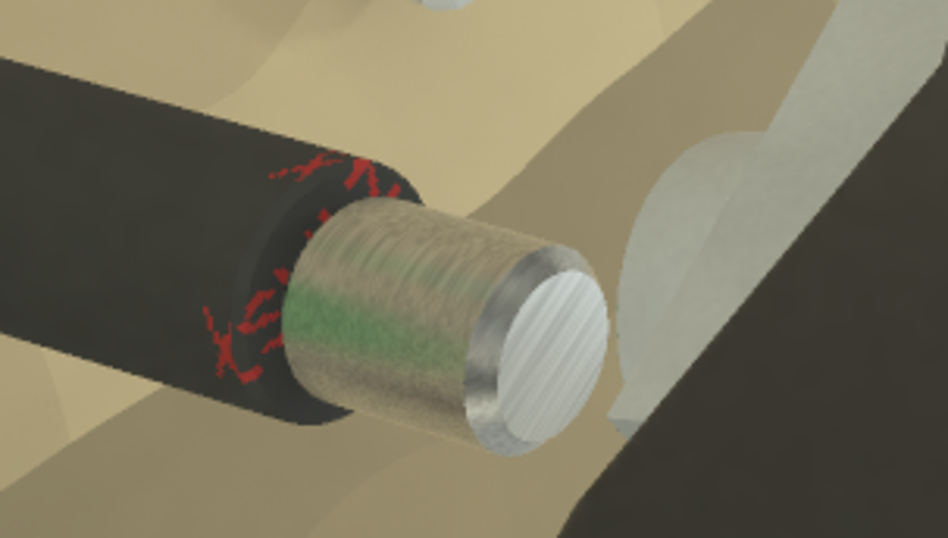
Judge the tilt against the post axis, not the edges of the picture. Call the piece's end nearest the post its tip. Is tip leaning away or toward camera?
away

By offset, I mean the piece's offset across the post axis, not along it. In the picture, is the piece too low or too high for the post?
It's too high in the picture.

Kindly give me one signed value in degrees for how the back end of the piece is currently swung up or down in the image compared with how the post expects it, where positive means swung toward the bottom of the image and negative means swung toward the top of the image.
-10°

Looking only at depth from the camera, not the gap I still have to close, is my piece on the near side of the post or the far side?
It's on the far side.
